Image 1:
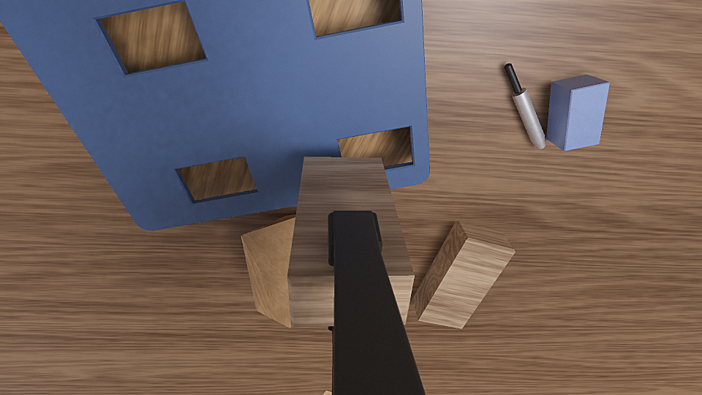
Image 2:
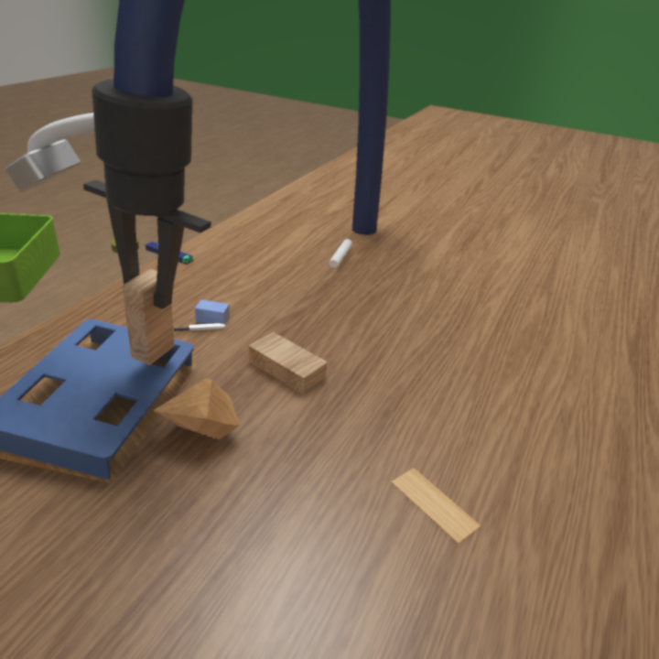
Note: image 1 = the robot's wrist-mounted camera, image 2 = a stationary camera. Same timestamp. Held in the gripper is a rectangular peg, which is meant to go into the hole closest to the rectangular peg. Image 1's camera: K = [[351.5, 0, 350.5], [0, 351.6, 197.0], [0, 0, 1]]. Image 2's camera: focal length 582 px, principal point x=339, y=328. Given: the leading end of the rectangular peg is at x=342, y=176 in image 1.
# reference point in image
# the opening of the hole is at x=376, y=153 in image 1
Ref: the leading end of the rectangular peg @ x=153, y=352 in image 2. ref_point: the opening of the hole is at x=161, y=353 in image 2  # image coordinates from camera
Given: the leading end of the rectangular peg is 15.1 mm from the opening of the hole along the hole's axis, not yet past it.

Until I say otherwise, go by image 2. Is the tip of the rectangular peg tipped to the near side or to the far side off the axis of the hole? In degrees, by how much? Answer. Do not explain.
1° to the near side
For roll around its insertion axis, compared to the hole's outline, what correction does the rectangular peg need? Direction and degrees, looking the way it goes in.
Counterclockwise 12°
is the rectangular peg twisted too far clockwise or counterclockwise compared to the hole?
clockwise
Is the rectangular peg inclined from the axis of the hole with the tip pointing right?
yes
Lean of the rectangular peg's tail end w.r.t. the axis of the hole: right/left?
left
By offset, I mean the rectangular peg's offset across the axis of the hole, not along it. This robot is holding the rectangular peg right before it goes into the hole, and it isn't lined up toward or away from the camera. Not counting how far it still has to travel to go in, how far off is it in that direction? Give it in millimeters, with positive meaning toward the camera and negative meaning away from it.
+17.9 mm
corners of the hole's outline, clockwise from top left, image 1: x=337, y=140, x=410, y=127, x=413, y=165, x=345, y=177
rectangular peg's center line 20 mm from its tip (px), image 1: x=343, y=197
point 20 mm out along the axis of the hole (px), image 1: x=381, y=172
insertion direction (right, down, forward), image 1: [-0.06, -0.56, 0.82]
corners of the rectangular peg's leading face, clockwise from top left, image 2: x=132, y=358, x=156, y=340, x=172, y=346, x=149, y=365
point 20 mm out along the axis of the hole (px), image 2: x=161, y=337
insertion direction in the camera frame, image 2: [-0.14, 0.82, 0.55]
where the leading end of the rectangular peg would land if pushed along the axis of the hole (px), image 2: x=153, y=364
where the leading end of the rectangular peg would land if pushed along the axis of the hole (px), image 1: x=341, y=161
